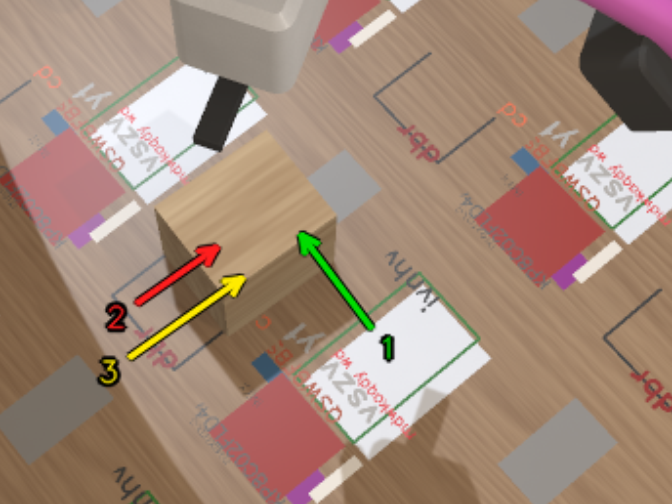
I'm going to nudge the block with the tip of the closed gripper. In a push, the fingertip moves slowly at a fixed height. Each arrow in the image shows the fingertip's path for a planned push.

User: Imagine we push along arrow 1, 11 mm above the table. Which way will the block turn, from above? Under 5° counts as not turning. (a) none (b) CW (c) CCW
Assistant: c
